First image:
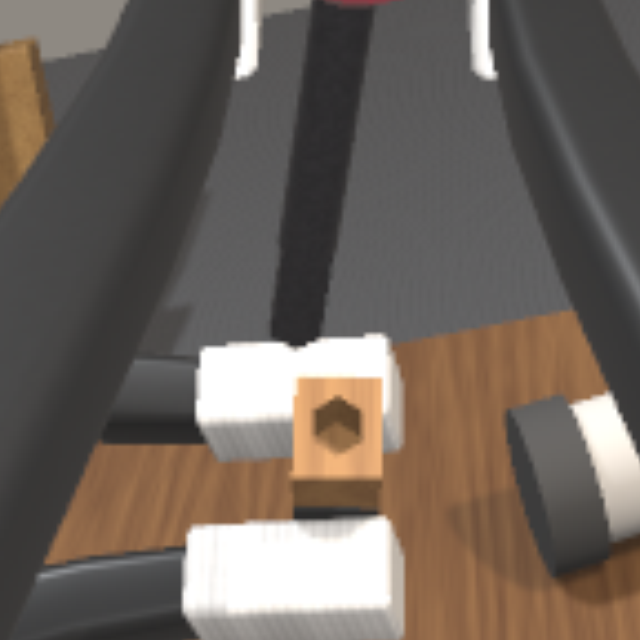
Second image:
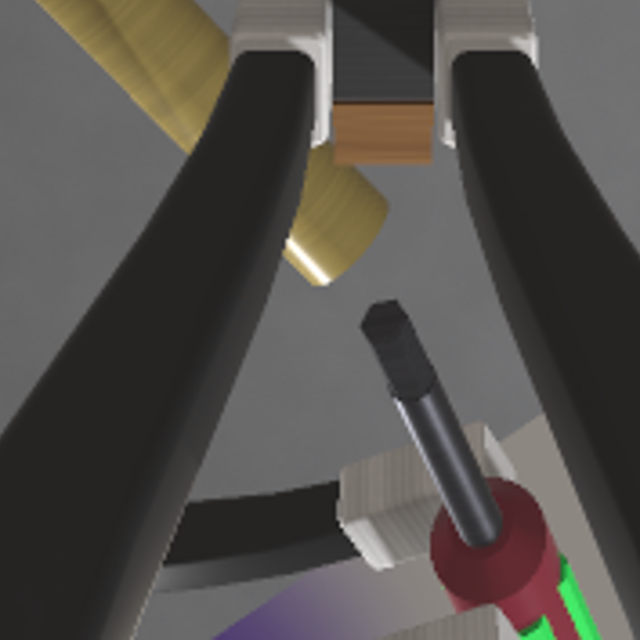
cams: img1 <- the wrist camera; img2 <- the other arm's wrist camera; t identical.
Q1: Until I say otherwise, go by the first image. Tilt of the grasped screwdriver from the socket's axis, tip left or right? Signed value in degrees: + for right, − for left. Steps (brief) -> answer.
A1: Tip at [294, 328]
30 mm back along its center line: [336, 54]
If it were straight, that would be at [293, 145]
The difference has a component of 41.4 px right
At about 13.09 px/mm, that's 41.4 / 13.09 = 3.2 mm
Its rear end leans asin(3.2 / 30) = 6° that way, so its tip points left
Answer: -6
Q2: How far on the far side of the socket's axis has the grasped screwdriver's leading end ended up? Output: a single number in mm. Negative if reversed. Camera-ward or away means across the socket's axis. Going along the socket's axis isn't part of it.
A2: 0.0
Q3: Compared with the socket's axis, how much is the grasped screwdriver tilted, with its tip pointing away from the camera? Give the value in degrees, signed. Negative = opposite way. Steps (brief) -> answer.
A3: If it were straight, the grasped screwdriver would be seen about 24° from end-on
It's seen about 41° from end-on
Its rear end leans 41 - 24 = 17° away from the camera, so its tip points toward the camera
Answer: -17
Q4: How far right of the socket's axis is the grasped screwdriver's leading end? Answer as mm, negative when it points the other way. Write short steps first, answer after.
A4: Tip at [294, 328], socket at [337, 425]
Gap along the axis ≈ 19.9 mm
Pushed straight in, it lands at [295, 425]
Its miss has a component of 42.1 px left
Scale that way ≈ 10.81 px/mm
Offset = 42.1 / 10.81 = 3.9 mm
Answer: -3.9
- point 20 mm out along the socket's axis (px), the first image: [340, 328]
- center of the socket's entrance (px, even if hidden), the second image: [383, 131]
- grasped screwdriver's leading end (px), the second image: [382, 319]
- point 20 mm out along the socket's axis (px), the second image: [383, 287]
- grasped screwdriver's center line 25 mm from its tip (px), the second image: [450, 460]
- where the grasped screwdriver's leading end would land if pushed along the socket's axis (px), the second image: [382, 162]
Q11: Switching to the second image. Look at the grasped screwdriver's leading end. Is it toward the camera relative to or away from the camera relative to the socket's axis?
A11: toward
